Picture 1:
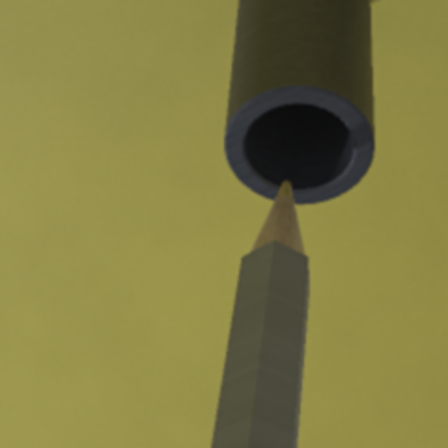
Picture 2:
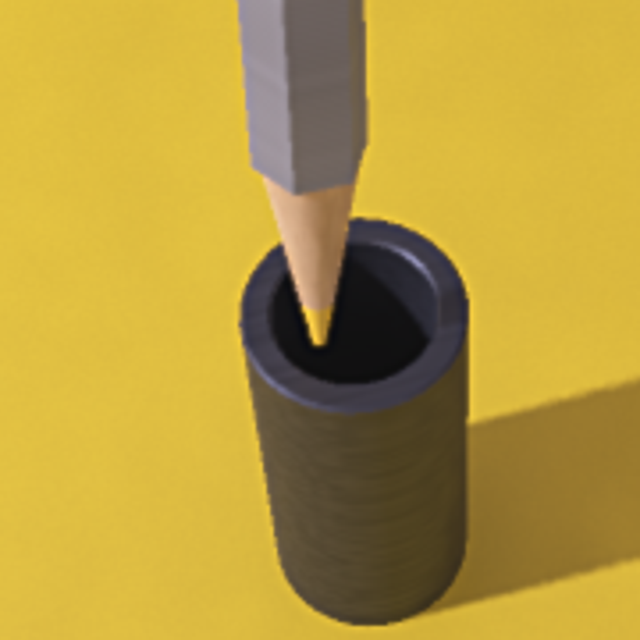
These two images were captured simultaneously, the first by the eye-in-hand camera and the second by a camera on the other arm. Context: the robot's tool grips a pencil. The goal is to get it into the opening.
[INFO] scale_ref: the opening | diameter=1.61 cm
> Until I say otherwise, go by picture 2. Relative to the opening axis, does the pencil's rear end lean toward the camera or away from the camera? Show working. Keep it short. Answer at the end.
If it were straight, the pencil would be seen about 31° from end-on
It's seen about 41° from end-on
Its rear end leans 41 - 31 = 10° away from the camera, so its leading end points toward the camera
Answer: Away
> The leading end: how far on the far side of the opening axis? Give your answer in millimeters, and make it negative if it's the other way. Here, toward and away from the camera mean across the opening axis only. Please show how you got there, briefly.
Picture 2: leading end at [319, 341], opening at [354, 310]
Picture 1: leading end at [286, 184], opening at [299, 148]
Let g be the gap along the axis, d the offset away from picture 2's camera, and s the offset to the right in picture 2
s ≈ -3.5 mm
In picture 2 it looks -2.7 mm out along the axis: 0.53 g + 0.85 d + 0.01 s = -2.7
In picture 1 it looks 5.3 mm out along the axis: 0.61 g - 0.73 d - 0.3 s = 5.3
Solving: g = 1.8 mm, d = -4.3 mm
Answer: -4.3
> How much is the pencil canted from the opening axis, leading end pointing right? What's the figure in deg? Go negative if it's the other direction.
-2
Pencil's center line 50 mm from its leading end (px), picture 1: [262, 389]
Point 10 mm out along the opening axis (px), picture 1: [297, 191]
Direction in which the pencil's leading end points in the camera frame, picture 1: [0.12, -0.51, 0.86]
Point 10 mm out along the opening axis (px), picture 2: [349, 253]
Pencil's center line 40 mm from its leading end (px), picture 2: [302, 14]
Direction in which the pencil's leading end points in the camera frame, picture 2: [-0.02, 0.69, 0.72]
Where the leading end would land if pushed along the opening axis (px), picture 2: [320, 351]
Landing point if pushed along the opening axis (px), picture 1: [286, 176]
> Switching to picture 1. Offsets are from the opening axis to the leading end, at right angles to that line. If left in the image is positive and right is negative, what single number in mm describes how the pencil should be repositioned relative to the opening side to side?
-1.6 mm
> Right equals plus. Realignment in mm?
1.6 mm
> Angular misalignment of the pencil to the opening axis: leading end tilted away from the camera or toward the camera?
Away
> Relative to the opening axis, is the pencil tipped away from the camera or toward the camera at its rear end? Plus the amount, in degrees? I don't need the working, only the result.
Toward, 10 degrees
